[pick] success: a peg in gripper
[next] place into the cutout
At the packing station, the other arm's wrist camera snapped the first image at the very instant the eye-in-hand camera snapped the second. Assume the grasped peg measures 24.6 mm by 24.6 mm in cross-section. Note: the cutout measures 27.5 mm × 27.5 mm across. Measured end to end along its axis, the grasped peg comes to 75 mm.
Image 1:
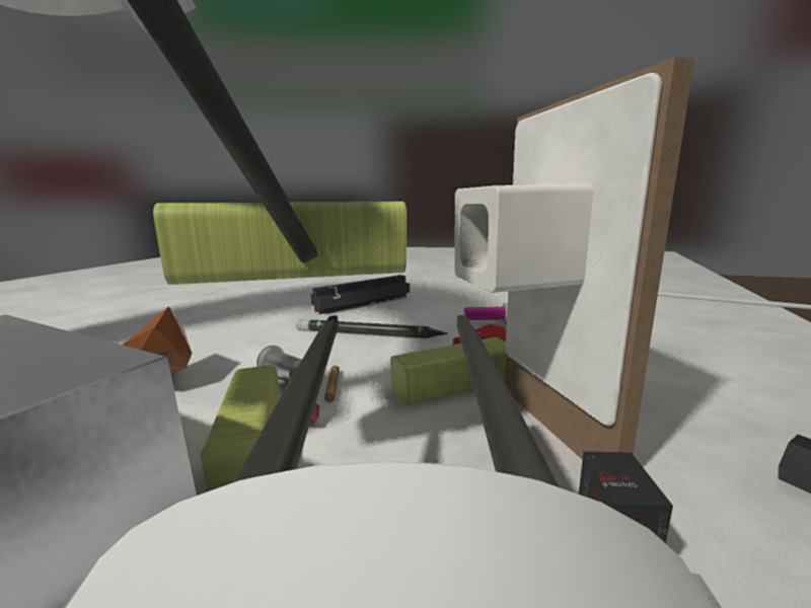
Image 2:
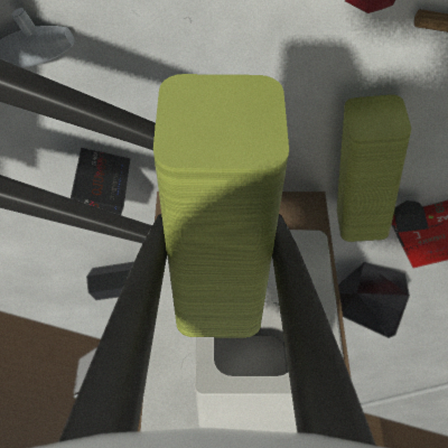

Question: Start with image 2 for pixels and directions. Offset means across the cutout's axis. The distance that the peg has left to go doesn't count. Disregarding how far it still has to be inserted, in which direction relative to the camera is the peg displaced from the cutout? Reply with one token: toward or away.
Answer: toward
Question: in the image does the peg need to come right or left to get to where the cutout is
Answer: right
